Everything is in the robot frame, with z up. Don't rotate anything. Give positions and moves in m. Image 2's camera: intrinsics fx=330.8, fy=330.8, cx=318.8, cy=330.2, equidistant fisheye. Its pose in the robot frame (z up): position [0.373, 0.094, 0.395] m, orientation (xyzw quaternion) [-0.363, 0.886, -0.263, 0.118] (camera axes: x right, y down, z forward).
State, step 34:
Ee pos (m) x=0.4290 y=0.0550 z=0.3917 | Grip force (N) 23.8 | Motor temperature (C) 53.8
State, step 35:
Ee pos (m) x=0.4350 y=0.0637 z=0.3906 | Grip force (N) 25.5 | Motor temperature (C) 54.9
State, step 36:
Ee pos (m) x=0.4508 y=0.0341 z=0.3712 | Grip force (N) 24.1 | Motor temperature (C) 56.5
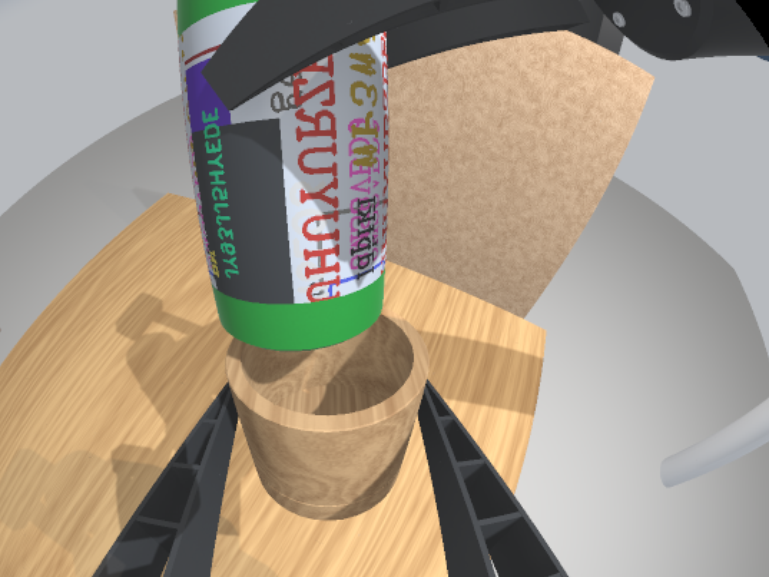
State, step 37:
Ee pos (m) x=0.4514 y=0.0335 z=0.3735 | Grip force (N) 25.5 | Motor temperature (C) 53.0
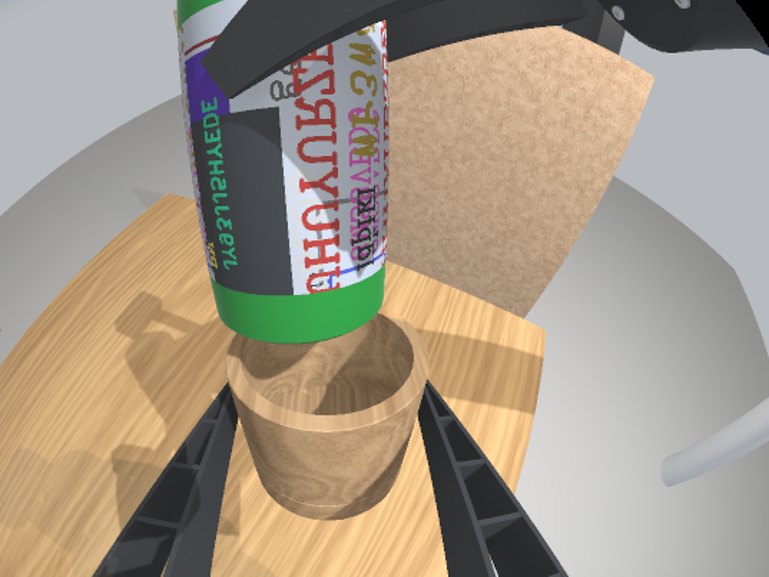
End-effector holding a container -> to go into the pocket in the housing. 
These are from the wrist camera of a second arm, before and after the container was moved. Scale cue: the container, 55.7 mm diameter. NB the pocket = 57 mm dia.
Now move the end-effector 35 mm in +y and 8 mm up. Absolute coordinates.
x=0.4514 y=0.0685 z=0.3815
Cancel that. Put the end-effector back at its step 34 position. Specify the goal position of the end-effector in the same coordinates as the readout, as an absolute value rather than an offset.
x=0.4290 y=0.0550 z=0.3917
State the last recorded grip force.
25.5 N
